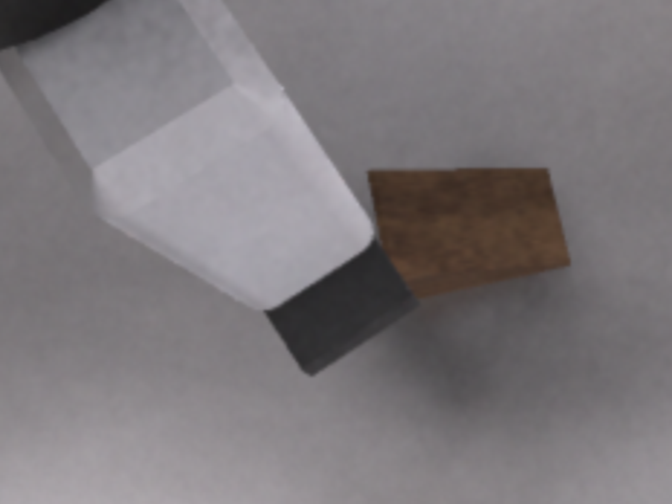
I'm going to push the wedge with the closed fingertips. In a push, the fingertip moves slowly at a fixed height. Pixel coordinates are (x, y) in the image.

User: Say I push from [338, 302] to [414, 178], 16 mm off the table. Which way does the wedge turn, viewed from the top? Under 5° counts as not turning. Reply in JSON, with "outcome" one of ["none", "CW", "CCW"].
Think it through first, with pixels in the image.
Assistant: In the image, it goes mostly up.
The center of mass is at [452, 230]. Projected to the push's height, it's at [449, 222].
The push's line passes left of the center of mass.
Pushing up, left of the center of mass, turns it clockwise.
Answer: {"outcome": "CW"}
